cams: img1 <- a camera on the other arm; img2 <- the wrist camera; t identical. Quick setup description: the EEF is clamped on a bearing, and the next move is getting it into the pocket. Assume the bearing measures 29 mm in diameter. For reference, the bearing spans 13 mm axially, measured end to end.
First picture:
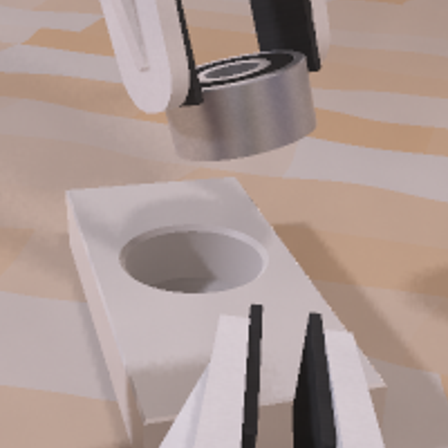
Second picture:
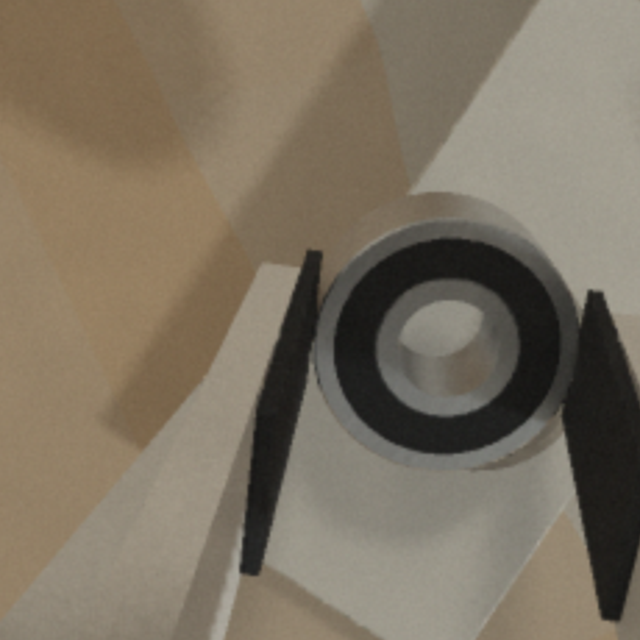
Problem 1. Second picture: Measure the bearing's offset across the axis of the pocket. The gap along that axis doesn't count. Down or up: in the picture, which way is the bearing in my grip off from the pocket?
up
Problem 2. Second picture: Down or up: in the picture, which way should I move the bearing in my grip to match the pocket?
down
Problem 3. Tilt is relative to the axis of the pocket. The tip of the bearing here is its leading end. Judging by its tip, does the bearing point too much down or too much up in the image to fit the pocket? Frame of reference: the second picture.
up
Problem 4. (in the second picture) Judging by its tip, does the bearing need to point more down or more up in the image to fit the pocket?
down
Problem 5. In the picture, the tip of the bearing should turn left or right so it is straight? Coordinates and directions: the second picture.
right
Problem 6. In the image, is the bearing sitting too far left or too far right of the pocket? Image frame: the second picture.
Left
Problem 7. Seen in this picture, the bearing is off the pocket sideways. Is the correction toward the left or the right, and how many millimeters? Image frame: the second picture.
Toward the right, 6 mm
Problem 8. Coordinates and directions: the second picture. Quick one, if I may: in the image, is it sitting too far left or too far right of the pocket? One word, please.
left
